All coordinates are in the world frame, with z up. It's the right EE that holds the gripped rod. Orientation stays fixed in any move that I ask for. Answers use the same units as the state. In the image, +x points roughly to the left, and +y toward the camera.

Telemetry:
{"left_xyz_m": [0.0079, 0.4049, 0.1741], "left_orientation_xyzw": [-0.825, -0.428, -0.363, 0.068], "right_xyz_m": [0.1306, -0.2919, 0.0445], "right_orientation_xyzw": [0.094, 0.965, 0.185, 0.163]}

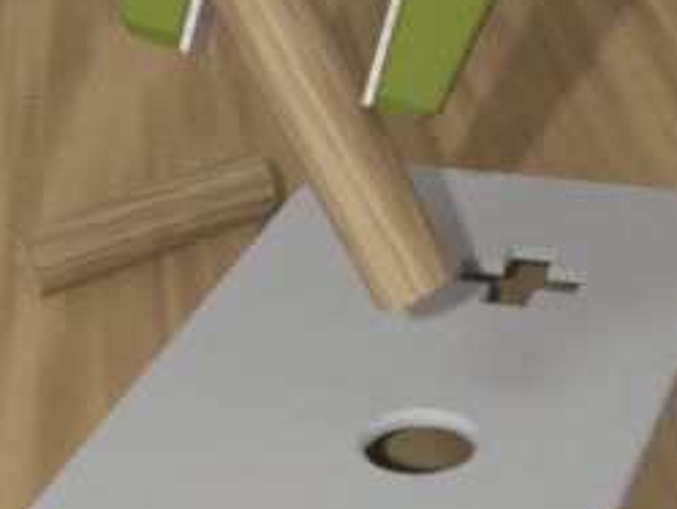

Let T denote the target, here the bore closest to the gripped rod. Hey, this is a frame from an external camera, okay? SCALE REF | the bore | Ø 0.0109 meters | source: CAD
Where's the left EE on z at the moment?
0.1741
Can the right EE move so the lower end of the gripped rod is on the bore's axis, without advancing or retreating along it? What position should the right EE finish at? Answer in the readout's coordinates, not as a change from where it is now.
[0.1310, -0.2903, 0.0445]
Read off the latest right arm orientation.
[0.094, 0.965, 0.185, 0.163]
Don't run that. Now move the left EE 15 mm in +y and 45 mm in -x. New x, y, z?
[-0.0371, 0.4199, 0.1741]
